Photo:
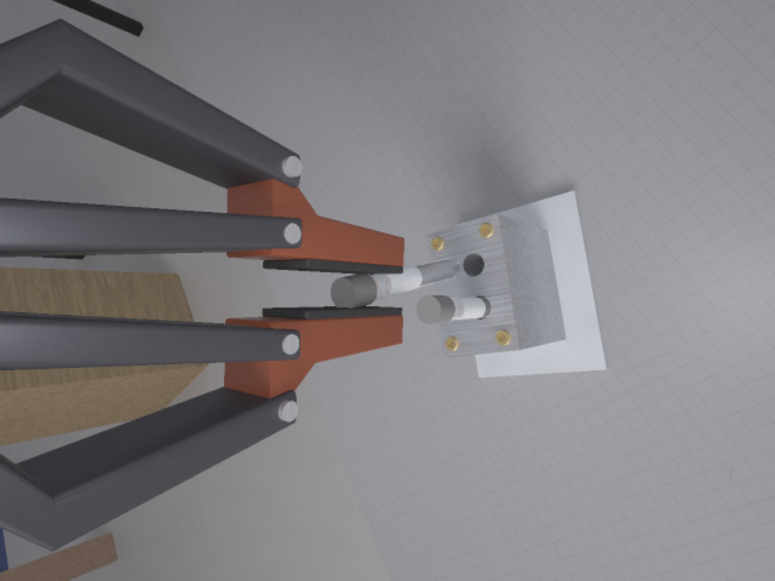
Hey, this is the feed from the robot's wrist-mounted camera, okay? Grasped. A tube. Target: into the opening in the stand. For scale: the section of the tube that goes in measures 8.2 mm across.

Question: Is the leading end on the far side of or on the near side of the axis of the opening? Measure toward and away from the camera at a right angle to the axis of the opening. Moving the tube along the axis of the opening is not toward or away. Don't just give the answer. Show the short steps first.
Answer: Leading end at [459, 265], opening at [473, 264]
Gap along the axis ≈ 6.7 mm
Pushed straight in, it lands at [467, 266]
Its miss has a component of 5.6 px to the far side
Scale that way ≈ 2.17 px/mm
Offset = 5.6 / 2.17 = 2.6 mm
Answer: far side

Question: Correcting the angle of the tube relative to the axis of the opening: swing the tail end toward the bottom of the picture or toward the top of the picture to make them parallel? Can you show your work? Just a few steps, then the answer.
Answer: Leading end at [459, 265]
50 mm back along its center line: [383, 284]
If it were straight, that would be at [382, 257]
The difference has a component of 26.4 px toward the bottom of the picture
At about 3.12 px/mm, that's 26.4 / 3.12 = 8.5 mm
Its tail end leans asin(8.5 / 50) = 10° that way, so its leading end points toward the top of the picture
Answer: up

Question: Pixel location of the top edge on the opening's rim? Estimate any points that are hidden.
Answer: [474, 253]

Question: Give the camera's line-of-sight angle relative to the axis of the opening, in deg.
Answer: 28

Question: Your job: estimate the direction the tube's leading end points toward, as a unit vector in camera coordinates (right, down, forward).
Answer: [0.61, -0.16, 0.78]
